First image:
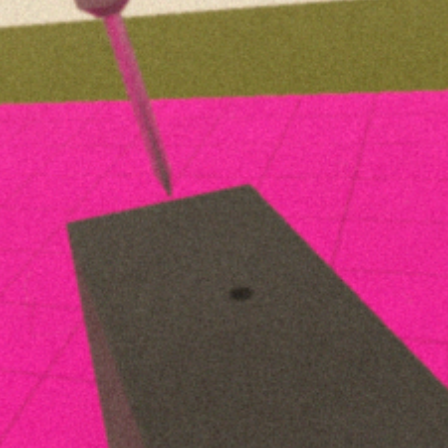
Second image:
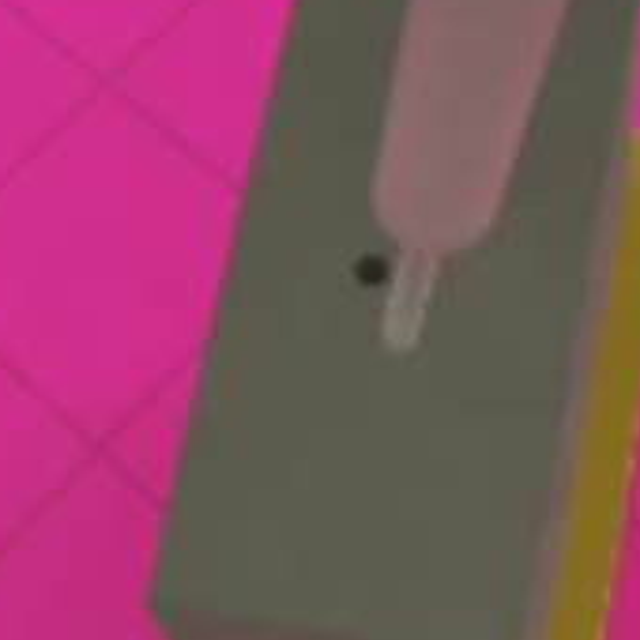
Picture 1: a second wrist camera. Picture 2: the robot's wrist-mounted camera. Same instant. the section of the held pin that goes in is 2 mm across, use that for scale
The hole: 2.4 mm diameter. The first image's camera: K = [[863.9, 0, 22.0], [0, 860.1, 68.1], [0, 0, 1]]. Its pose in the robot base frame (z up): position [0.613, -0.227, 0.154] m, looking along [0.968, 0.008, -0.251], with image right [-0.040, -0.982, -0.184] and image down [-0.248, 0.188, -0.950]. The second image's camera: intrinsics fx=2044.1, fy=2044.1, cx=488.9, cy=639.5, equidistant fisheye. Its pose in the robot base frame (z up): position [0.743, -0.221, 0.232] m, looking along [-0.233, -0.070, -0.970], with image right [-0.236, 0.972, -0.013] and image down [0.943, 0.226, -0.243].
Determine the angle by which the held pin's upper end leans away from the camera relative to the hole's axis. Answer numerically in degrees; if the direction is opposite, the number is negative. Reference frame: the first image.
-2
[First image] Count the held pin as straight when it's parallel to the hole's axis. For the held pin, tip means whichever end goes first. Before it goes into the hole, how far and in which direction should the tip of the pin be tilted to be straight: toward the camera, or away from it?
2° toward the camera
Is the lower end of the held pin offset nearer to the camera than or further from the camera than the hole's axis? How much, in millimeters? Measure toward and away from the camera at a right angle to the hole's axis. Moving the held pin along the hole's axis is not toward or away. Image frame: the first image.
Further, 7.6 mm
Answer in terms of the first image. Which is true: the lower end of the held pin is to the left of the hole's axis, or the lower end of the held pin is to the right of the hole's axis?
Left
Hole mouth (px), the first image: (241, 293)
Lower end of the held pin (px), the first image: (170, 196)
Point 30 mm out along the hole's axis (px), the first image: (201, 4)
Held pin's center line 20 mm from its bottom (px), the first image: (115, 25)
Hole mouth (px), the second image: (372, 270)
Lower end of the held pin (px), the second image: (394, 352)
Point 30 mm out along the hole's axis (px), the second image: (335, 41)
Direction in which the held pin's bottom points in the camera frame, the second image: [-0.13, 0.21, 0.97]
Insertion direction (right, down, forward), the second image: [0.01, 0.24, 0.97]
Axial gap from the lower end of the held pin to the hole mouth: 7.9 mm
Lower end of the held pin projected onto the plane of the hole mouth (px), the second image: (401, 398)
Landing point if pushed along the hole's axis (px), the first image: (181, 262)
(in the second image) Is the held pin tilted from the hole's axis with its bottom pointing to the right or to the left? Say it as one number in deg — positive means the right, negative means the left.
-8
